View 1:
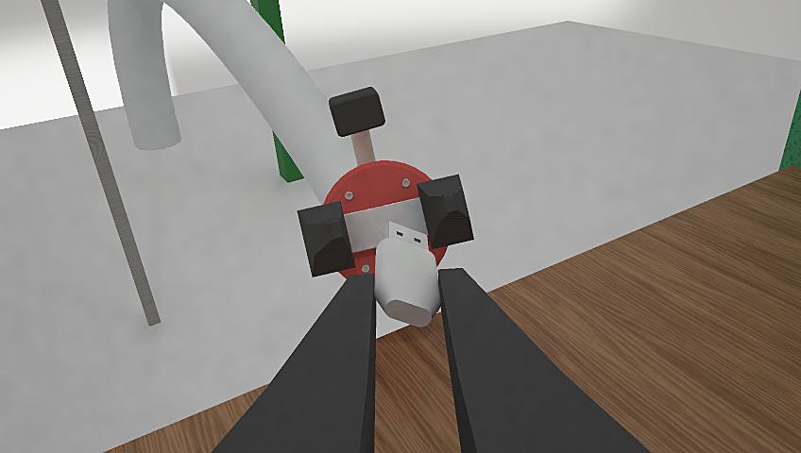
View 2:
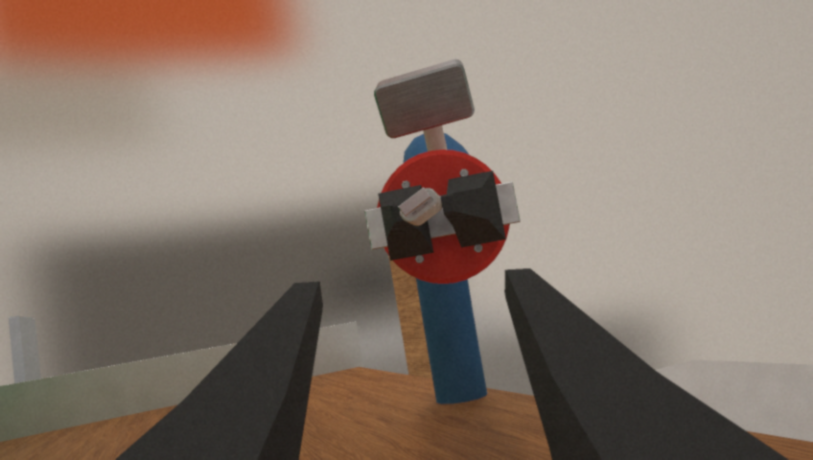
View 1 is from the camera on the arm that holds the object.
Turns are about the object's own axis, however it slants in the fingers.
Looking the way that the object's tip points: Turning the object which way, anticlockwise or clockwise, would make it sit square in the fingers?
anticlockwise
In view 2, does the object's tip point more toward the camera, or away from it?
toward
